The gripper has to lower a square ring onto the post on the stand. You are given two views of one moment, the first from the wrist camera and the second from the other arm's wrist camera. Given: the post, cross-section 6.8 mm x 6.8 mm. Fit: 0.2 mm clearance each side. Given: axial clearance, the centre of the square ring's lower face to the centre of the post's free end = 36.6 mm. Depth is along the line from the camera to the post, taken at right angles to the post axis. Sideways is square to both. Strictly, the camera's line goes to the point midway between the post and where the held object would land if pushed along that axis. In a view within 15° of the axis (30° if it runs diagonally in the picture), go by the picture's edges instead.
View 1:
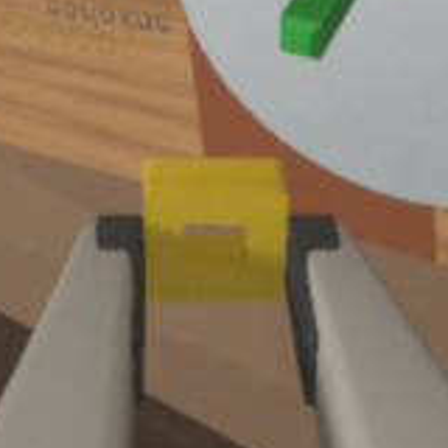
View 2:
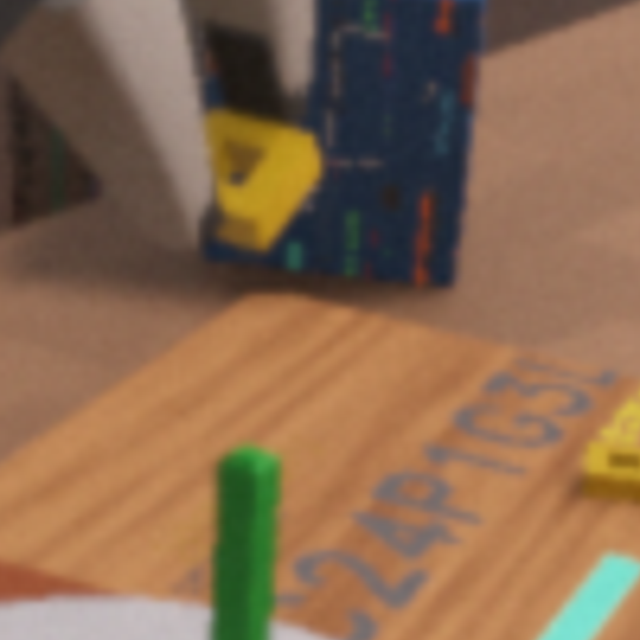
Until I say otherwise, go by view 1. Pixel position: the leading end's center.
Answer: (212, 210)

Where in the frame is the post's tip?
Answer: (297, 41)

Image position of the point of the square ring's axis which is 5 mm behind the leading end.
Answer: (214, 243)

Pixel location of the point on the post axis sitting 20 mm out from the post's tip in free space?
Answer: (250, 113)

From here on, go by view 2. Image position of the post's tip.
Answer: (249, 451)

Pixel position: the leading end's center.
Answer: (242, 196)

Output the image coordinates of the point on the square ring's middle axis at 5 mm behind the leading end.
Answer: (234, 167)

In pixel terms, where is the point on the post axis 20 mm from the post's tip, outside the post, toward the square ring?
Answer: (256, 316)

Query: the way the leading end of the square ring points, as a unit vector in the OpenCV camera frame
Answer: [0.12, 0.52, 0.84]

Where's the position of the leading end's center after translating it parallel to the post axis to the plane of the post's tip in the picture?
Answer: (231, 451)

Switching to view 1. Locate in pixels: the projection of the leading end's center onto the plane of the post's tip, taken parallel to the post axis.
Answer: (307, 55)

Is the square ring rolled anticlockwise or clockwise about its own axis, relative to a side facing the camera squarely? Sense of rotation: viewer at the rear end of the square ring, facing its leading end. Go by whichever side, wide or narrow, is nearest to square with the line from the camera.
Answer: clockwise

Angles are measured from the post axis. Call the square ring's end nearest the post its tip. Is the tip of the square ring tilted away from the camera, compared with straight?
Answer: Yes

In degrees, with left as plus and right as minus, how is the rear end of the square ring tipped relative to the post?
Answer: -25.5°
